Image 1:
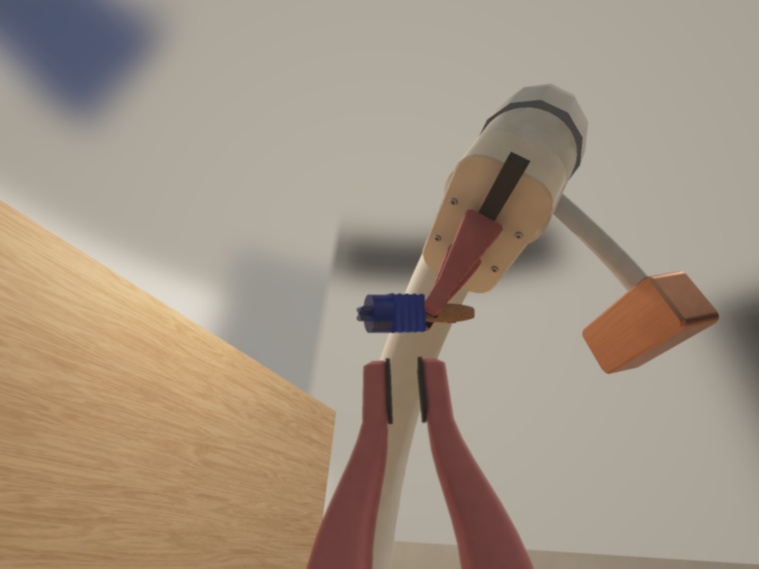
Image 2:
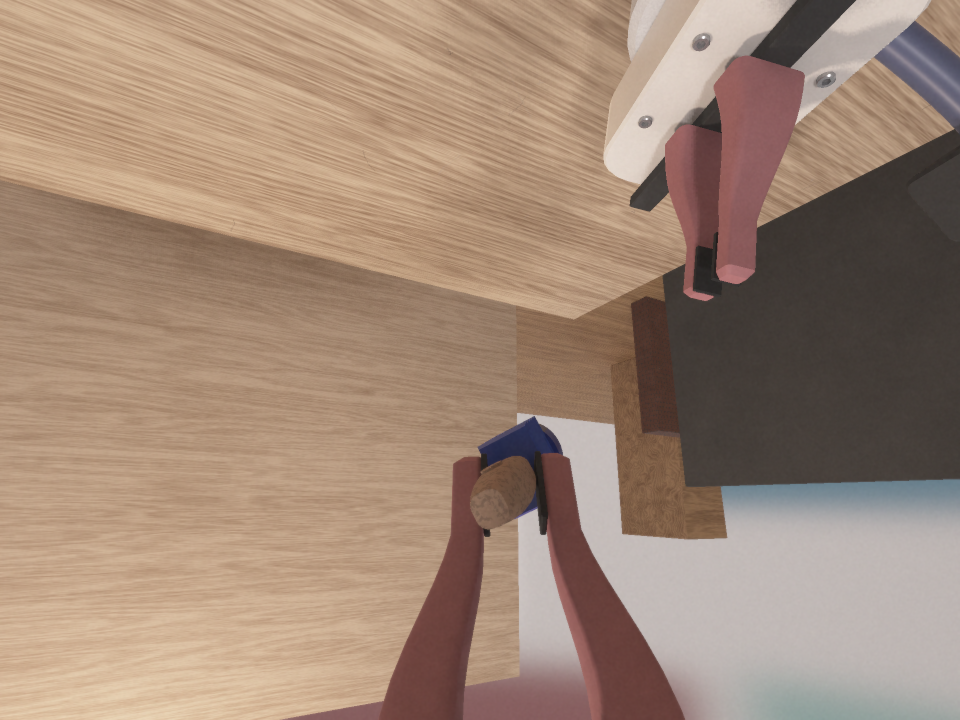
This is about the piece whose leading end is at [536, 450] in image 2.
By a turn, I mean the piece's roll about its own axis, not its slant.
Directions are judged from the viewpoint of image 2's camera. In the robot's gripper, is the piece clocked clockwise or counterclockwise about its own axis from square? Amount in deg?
Counterclockwise, 25.6°
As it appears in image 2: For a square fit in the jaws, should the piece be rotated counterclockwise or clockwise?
Clockwise
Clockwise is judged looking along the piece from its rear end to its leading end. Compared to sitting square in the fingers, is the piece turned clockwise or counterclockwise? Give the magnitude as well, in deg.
Counterclockwise, 25.6°
